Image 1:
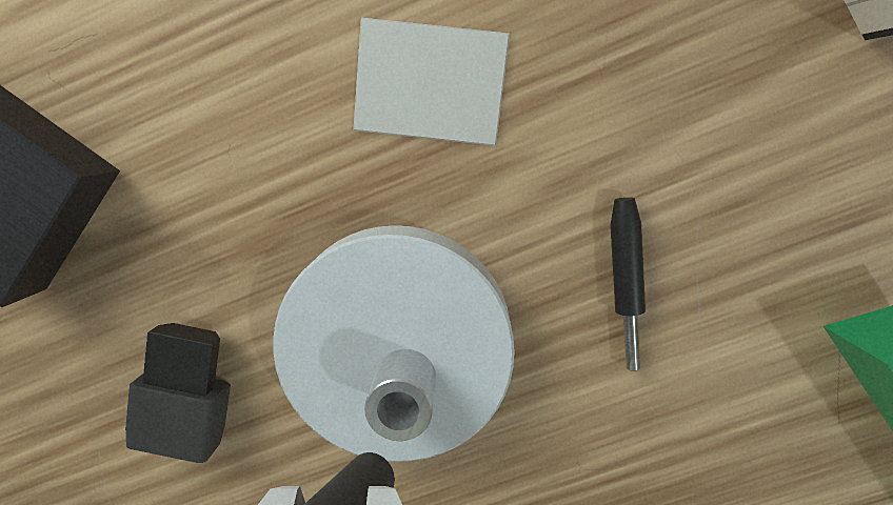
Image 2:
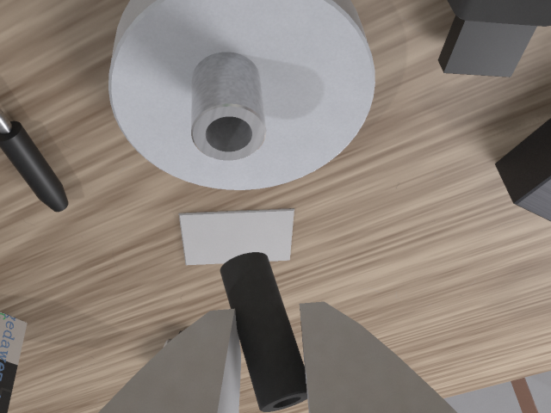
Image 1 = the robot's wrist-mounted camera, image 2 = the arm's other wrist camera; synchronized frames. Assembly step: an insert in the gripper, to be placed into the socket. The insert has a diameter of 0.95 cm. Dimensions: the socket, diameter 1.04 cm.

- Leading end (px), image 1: (371, 477)
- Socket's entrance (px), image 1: (398, 411)
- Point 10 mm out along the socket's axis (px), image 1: (393, 432)
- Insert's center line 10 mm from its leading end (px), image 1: (350, 499)
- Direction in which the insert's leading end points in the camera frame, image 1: [0.24, -0.02, 0.97]
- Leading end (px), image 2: (244, 264)
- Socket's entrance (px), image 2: (228, 134)
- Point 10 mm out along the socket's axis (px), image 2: (230, 166)
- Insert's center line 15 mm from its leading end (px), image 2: (267, 338)
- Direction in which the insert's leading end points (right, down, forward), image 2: [-0.29, -0.83, 0.48]
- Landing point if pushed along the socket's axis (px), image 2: (236, 146)
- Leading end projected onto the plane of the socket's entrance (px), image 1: (392, 397)
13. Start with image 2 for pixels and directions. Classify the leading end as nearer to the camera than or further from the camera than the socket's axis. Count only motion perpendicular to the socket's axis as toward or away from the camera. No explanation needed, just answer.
Further
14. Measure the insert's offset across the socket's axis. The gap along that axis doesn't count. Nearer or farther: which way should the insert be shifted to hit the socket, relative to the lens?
Nearer
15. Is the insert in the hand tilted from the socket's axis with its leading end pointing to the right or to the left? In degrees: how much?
13° left
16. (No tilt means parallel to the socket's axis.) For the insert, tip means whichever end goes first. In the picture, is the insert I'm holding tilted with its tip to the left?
Yes
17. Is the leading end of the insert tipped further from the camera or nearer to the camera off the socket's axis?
Nearer
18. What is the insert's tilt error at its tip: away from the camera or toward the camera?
The tip is off by 11° toward the camera.
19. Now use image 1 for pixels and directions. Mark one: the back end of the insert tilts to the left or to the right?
left
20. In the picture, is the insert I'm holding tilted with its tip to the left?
No
